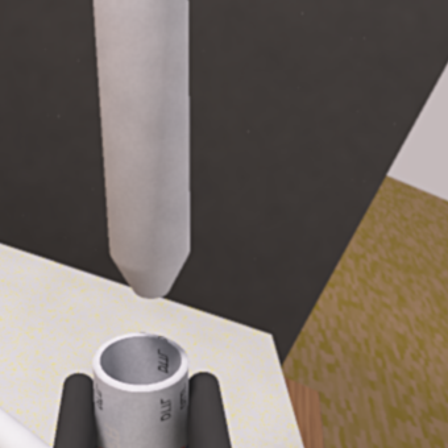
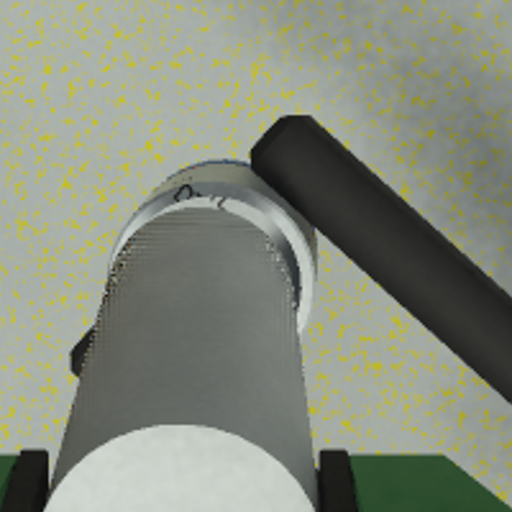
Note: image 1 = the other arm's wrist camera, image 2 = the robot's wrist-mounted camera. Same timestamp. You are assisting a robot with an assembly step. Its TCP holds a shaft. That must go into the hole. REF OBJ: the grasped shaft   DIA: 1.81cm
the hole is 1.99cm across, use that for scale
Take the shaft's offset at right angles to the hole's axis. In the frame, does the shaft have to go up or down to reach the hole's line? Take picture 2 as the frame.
It has to go down in the frame.

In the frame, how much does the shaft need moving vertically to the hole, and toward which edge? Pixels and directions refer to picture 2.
3.6 mm, toward the bottom edge

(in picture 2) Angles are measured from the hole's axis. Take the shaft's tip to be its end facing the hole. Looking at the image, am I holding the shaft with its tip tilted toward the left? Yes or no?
Yes

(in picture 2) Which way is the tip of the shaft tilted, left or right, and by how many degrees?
Left, 3 degrees

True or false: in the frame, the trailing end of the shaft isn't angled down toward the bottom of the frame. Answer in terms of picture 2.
False
